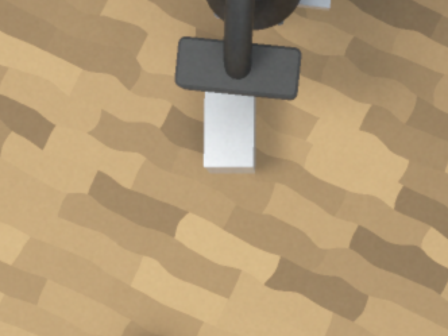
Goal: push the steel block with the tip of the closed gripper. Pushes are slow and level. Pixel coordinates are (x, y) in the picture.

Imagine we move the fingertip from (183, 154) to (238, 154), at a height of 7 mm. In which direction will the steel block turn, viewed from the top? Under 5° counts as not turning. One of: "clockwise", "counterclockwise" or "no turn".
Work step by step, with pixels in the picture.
In the picture, it goes mostly right.
The center of mass is at (231, 116).
The push's line passes below the center of mass.
Pushing right, below the center of mass, turns it counterclockwise.
Answer: counterclockwise
